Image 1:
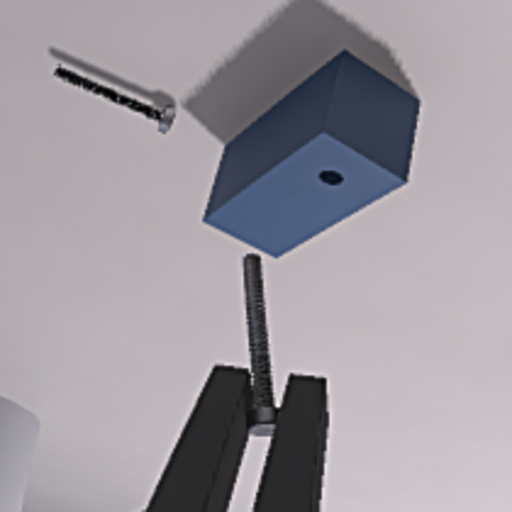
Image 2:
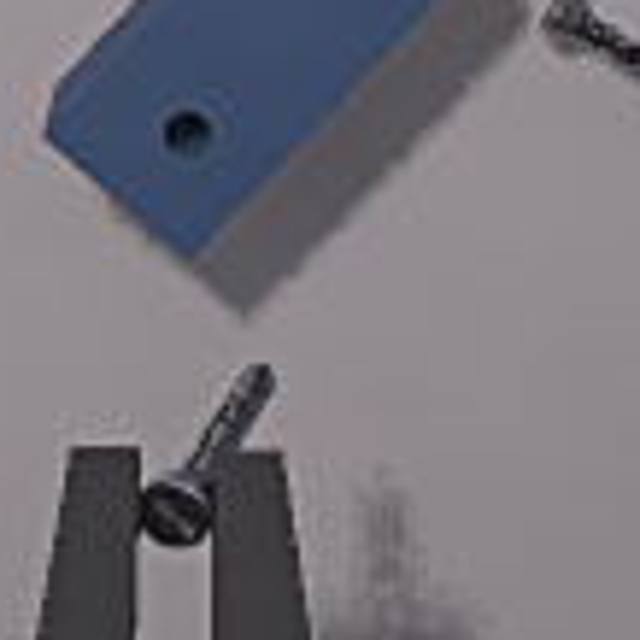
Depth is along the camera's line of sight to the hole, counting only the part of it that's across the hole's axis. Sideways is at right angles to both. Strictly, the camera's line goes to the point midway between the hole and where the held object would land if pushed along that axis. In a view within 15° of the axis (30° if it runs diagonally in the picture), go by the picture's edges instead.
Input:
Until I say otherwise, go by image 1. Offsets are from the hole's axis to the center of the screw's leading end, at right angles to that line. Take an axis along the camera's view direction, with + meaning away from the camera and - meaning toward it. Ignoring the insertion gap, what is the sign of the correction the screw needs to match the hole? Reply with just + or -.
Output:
+
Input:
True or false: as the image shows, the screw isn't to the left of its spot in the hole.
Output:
False
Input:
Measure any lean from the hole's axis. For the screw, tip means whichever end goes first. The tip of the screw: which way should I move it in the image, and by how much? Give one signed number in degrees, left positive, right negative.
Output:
-15°
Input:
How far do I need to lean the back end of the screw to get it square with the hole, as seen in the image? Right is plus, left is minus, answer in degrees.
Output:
-15°
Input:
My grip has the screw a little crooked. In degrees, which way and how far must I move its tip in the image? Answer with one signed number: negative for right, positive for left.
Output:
-15°
